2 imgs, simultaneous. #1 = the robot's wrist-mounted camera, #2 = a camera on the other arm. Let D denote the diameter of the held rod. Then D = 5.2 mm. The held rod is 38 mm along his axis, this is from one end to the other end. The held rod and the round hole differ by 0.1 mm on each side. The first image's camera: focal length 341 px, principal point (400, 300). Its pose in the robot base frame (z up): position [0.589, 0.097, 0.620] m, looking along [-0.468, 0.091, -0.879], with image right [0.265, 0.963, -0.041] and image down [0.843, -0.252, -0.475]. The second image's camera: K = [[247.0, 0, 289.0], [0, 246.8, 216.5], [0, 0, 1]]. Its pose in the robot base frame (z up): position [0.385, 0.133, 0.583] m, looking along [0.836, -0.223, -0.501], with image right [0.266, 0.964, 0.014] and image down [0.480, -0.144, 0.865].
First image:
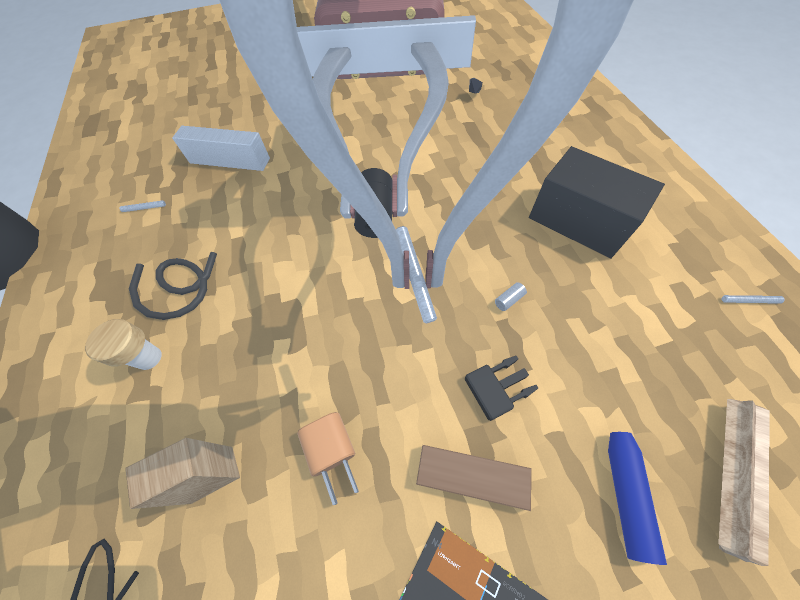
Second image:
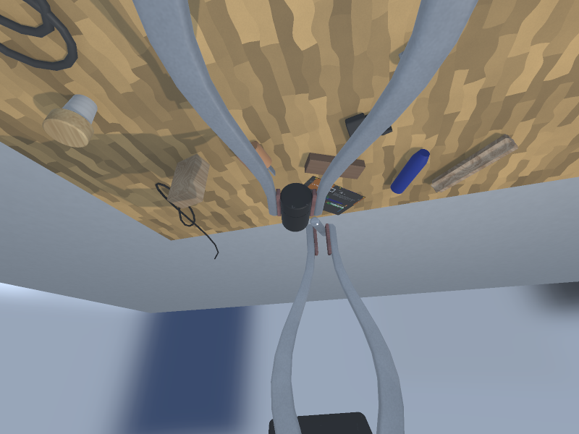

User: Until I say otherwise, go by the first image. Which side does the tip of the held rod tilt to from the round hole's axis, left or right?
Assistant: Left
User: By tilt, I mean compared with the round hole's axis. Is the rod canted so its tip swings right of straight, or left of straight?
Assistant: Left
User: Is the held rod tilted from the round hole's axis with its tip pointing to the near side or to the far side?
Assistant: Near side
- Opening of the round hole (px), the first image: (373, 226)
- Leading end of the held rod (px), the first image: (400, 228)
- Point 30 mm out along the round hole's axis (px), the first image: (370, 294)
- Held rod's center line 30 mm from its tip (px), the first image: (424, 301)
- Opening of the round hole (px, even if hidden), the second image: (295, 219)
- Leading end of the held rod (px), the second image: (314, 221)
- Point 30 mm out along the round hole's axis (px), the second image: (294, 240)
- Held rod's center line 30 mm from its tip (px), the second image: (322, 230)
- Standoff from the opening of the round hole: 1.7 mm
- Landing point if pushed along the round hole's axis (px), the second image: (314, 219)
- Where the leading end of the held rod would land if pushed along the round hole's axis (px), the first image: (400, 225)
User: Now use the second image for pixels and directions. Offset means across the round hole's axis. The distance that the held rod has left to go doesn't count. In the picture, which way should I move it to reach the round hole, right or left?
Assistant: left
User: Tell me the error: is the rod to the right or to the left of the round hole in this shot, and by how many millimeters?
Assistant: To the right, 10.6 millimeters
